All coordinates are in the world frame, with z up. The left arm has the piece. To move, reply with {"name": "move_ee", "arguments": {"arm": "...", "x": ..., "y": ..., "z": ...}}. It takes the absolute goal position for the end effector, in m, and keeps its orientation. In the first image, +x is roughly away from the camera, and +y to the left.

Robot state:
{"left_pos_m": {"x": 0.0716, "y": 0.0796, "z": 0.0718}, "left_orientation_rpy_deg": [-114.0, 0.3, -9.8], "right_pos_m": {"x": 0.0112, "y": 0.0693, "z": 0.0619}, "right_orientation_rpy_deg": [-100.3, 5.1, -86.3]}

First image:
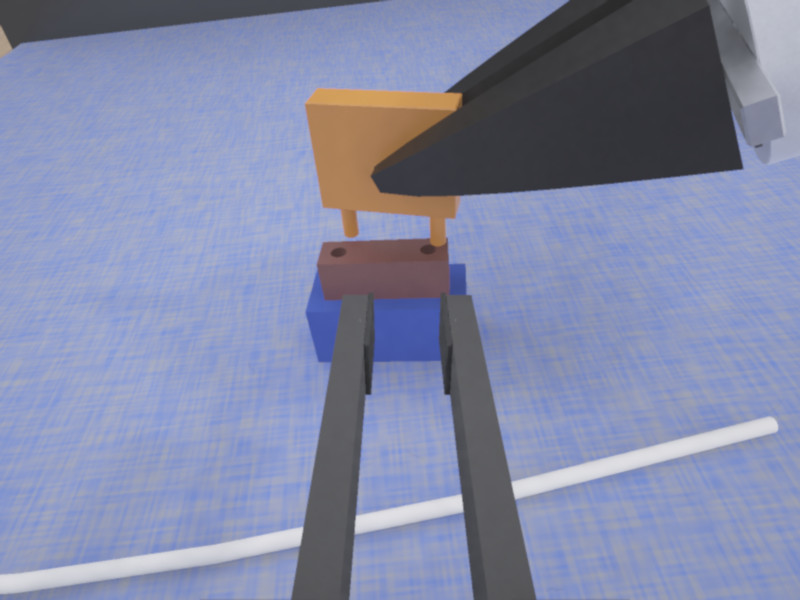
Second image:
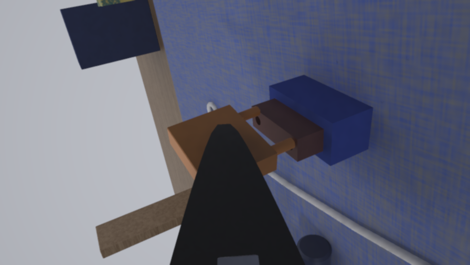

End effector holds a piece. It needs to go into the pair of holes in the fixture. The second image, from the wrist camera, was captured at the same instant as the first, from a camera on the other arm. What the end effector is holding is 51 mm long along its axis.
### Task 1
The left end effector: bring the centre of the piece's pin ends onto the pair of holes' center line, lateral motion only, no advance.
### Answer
{"name": "move_ee", "arguments": {"arm": "left", "x": 0.0656, "y": 0.0831, "z": 0.0718}}
